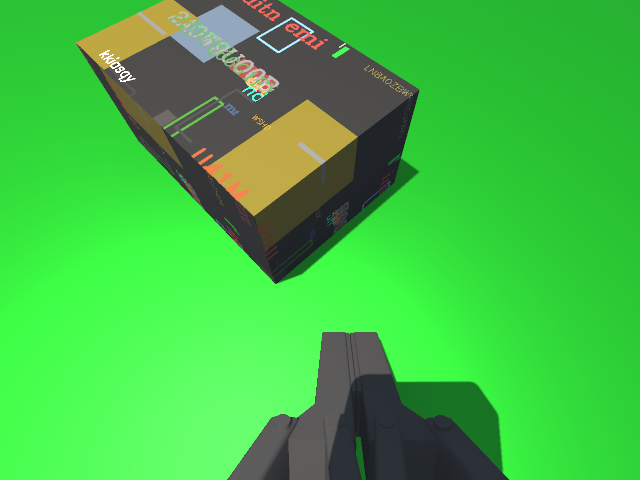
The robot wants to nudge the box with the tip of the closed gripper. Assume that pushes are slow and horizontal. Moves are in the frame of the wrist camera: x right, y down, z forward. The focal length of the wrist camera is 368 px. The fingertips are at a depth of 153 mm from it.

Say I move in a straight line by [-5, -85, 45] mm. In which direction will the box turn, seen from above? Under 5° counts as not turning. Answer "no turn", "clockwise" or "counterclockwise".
counterclockwise

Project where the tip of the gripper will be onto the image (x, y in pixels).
[333, 168]

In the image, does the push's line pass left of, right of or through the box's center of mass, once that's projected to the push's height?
Right of it

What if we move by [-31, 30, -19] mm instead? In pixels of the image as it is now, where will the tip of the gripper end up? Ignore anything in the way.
[269, 449]
